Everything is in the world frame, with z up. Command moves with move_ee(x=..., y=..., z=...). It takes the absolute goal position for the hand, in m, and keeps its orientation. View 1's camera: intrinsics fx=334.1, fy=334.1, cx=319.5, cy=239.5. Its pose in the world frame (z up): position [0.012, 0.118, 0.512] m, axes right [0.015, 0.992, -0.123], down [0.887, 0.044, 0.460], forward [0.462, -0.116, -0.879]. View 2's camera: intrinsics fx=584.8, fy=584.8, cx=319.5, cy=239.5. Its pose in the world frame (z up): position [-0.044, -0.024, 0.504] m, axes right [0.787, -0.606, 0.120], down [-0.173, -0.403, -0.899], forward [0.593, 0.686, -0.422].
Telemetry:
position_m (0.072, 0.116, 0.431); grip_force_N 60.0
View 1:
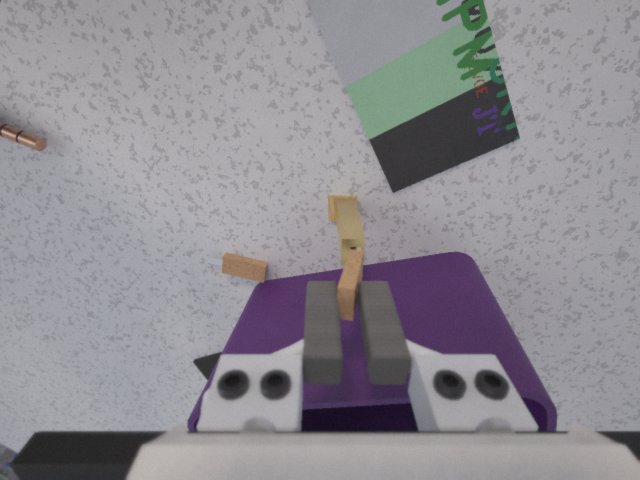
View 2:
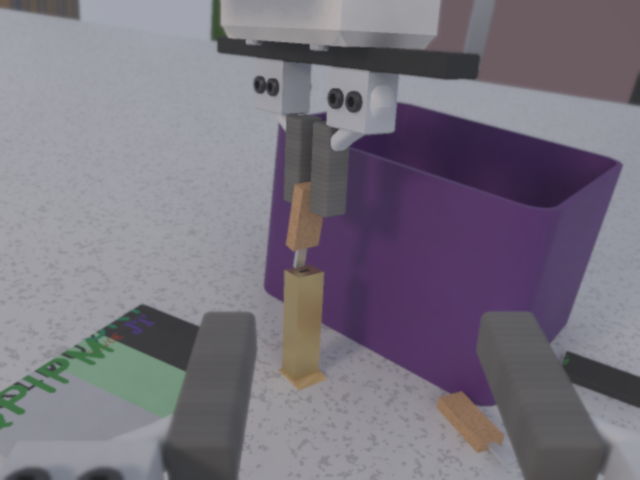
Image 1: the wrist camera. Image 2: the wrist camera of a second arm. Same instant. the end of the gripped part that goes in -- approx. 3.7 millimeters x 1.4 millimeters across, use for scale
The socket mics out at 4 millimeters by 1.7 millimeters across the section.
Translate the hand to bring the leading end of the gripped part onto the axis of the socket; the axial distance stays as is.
move_ee(x=0.073, y=0.114, z=0.431)
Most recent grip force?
60.0 N
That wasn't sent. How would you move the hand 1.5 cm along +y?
move_ee(x=0.072, y=0.131, z=0.431)
